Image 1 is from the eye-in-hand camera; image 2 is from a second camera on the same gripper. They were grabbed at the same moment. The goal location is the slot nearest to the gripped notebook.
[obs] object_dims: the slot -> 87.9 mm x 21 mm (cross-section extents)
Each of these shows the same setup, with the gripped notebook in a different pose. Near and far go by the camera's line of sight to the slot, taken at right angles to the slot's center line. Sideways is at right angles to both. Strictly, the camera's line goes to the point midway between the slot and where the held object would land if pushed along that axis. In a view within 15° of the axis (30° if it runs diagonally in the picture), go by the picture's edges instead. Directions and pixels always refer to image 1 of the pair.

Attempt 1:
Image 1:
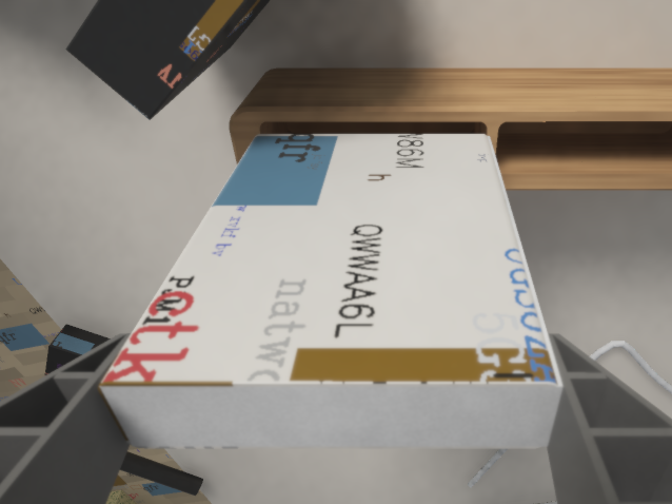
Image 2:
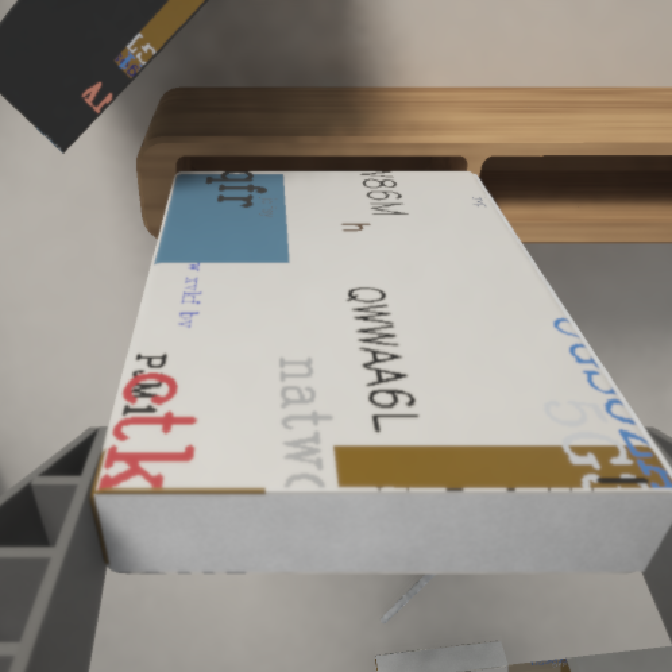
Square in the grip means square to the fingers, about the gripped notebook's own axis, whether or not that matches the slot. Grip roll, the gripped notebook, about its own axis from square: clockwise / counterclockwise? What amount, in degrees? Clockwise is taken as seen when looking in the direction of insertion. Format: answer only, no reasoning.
0.0°
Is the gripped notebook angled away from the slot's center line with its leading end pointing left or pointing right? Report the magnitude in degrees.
0.0°
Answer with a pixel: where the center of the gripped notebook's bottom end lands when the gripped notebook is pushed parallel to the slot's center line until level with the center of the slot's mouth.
(374,148)
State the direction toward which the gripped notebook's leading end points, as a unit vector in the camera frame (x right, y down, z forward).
[0.00, -0.63, 0.77]

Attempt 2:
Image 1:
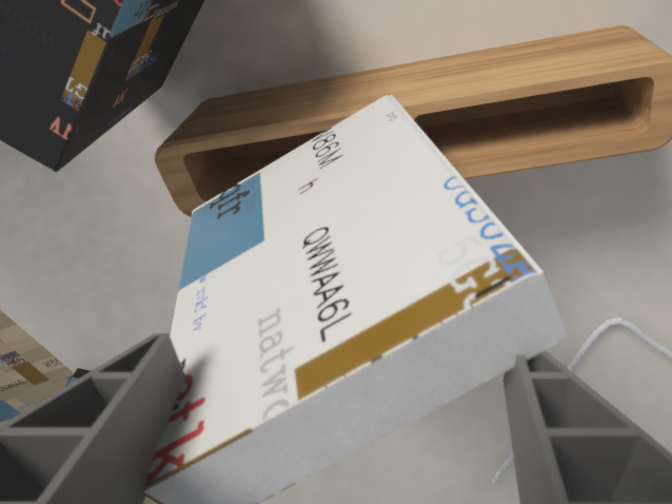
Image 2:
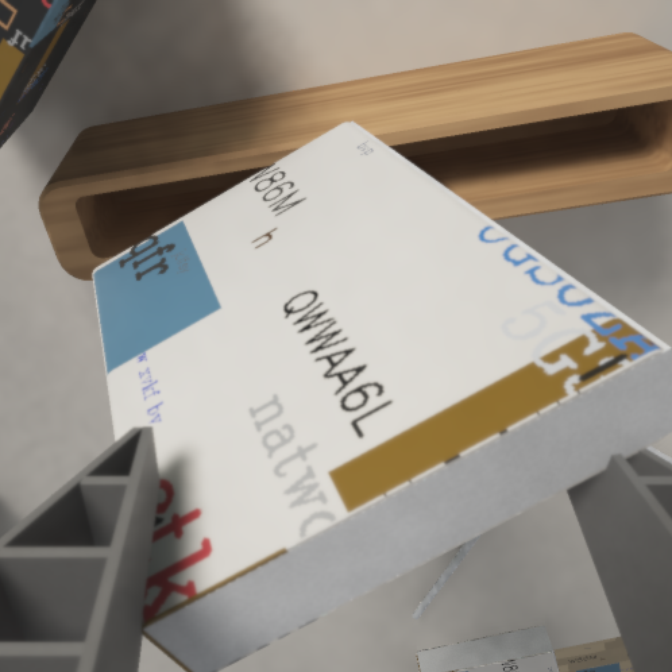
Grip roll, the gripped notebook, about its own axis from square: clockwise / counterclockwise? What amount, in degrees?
25.7° counterclockwise
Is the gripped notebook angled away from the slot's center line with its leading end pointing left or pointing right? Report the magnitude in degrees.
11.7° left
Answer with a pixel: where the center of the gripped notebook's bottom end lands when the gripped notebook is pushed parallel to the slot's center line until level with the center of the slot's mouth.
(307,163)
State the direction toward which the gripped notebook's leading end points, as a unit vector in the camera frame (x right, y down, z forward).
[-0.25, -0.58, 0.78]

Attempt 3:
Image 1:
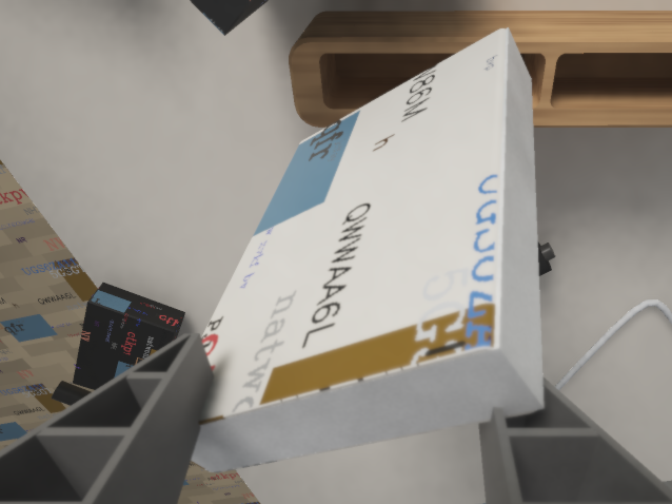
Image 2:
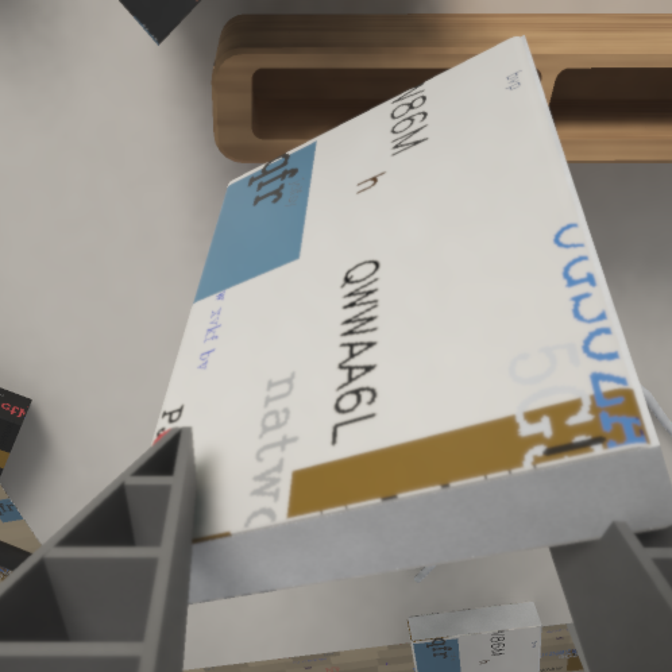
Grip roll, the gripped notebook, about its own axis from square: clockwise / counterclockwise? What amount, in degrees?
31.7° counterclockwise
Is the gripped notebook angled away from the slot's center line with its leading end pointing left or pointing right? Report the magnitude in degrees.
7.5° right
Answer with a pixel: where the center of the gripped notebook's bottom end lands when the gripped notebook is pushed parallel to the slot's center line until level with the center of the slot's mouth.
(406,88)
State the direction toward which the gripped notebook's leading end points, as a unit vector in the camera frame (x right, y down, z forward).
[0.13, -0.75, 0.65]

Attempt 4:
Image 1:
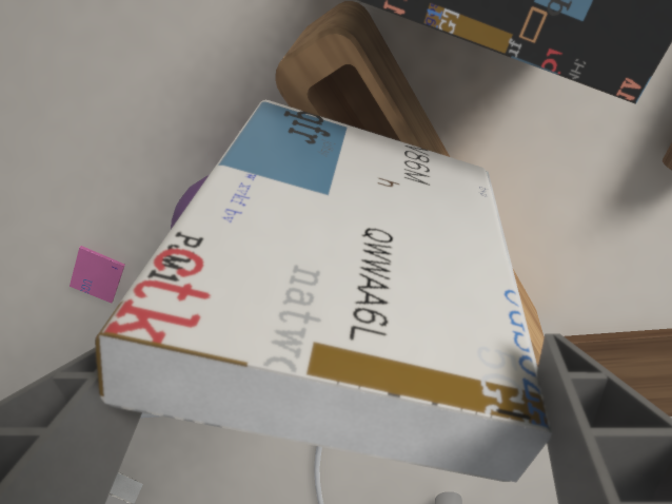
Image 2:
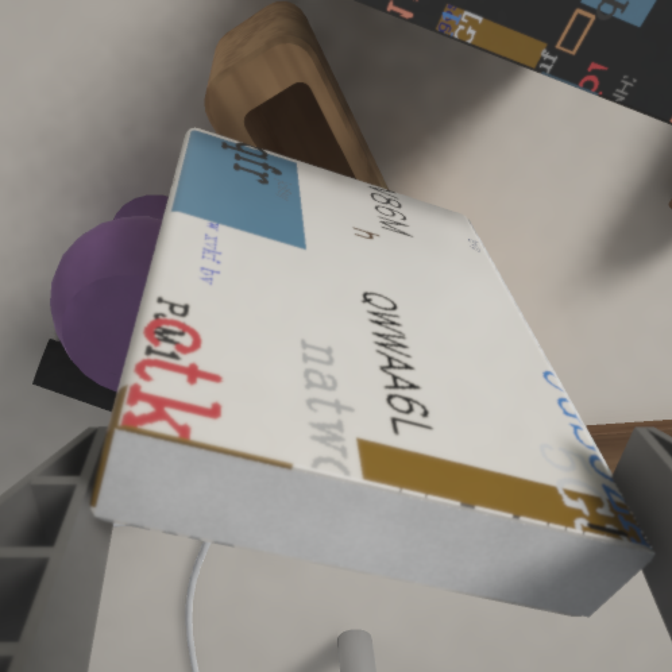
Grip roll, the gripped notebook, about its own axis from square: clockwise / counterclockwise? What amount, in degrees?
17.8° clockwise
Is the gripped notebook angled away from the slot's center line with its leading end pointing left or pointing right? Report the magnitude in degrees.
0.0°
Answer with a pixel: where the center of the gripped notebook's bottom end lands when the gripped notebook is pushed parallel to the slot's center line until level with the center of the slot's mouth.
(373,152)
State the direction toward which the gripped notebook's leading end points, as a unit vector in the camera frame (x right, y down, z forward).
[0.00, -0.63, 0.77]

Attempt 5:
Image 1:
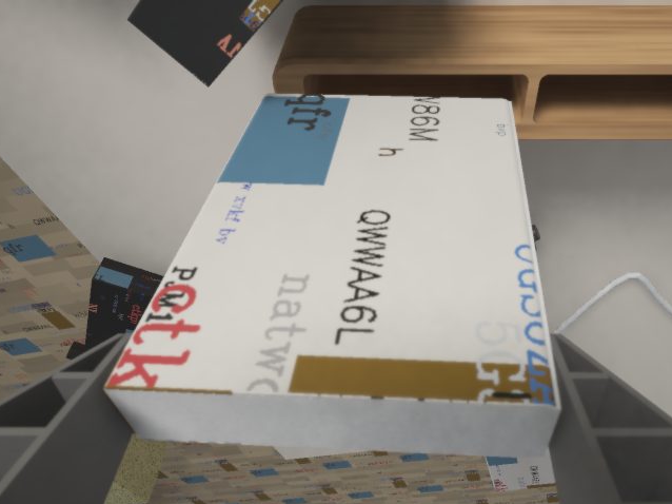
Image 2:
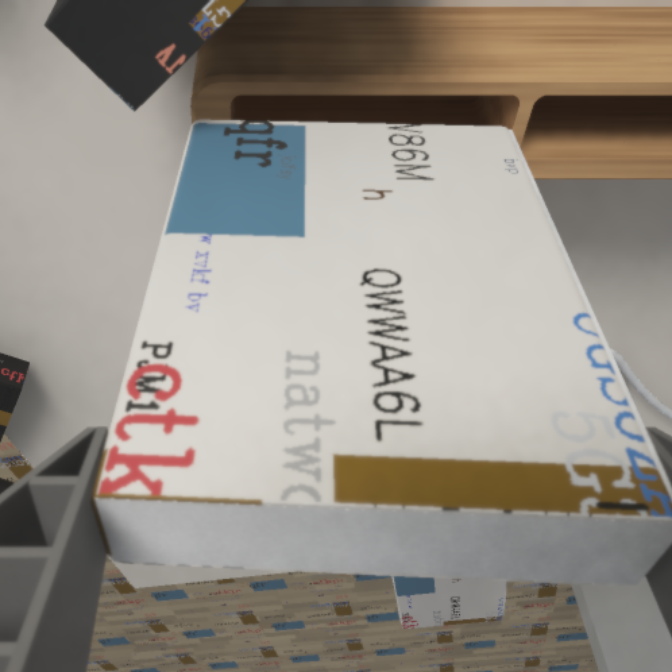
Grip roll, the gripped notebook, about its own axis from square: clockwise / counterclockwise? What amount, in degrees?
0.1° clockwise
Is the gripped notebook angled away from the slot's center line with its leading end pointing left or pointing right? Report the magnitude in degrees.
3.0° right
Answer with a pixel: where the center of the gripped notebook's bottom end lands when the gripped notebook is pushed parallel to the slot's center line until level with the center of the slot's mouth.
(388,87)
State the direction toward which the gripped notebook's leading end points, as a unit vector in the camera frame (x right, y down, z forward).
[0.05, -0.73, 0.68]
